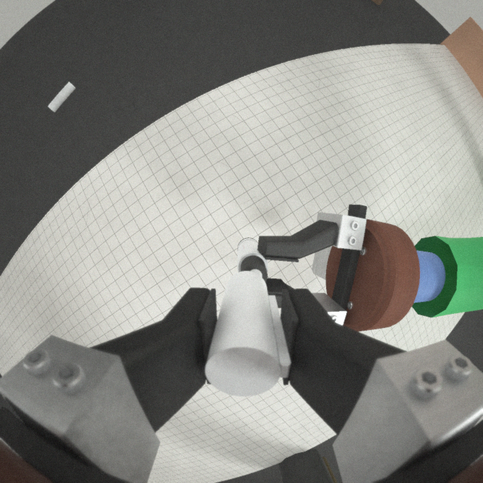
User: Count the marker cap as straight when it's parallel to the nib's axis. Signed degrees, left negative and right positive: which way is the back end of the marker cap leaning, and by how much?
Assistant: -3°

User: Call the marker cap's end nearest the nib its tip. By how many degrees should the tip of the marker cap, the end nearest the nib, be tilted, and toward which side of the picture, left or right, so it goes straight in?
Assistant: 3° to the left

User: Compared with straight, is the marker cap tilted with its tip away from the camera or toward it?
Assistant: It's tilted with its tip toward the camera.

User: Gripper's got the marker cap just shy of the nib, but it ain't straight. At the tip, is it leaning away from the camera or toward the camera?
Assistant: Toward

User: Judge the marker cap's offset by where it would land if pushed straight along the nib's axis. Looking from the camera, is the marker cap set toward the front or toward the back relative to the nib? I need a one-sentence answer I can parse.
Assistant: It is set toward the back.

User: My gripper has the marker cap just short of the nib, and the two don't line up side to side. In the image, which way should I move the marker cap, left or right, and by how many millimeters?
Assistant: Right, 5 mm

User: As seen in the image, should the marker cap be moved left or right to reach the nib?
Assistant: Right

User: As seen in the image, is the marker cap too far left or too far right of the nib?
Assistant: Too far left
